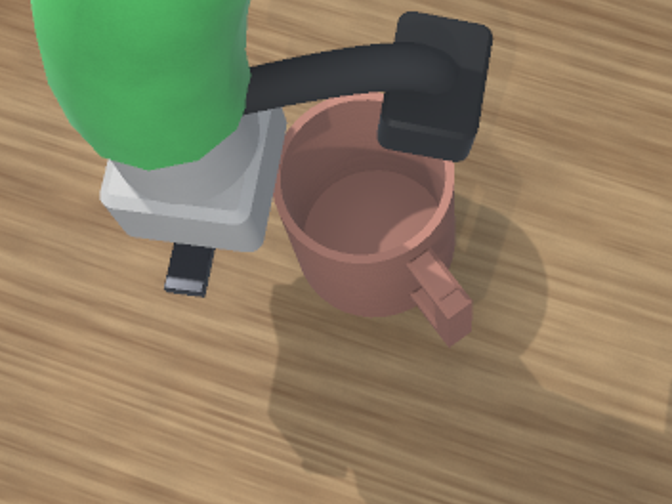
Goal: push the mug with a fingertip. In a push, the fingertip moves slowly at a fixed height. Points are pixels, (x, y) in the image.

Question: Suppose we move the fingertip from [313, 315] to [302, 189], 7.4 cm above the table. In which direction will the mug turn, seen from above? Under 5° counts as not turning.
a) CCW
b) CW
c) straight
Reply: b
